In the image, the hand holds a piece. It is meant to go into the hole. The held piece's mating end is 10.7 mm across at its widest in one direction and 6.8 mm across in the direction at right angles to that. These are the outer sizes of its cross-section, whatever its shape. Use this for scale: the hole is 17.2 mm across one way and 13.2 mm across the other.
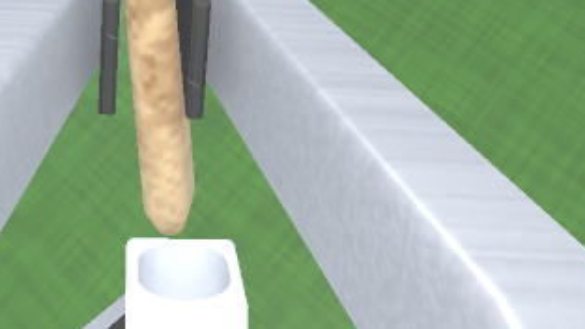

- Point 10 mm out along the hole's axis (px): [183, 201]
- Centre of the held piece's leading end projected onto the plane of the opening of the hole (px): [172, 257]
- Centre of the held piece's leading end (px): [171, 221]
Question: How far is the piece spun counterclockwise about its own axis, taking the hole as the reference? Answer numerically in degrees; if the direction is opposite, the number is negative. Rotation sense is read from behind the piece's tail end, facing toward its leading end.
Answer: -14
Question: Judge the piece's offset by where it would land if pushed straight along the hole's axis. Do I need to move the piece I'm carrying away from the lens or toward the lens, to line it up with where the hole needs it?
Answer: I need to move it toward the lens.
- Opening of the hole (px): [183, 269]
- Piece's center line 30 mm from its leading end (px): [155, 37]
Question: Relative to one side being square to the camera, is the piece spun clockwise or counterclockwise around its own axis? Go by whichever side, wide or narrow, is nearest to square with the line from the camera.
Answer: Clockwise
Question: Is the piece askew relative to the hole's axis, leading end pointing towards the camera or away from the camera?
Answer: Away
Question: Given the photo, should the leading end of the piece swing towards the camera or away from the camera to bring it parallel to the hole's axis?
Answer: Towards
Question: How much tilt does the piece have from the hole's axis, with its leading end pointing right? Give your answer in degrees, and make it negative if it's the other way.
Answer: 4
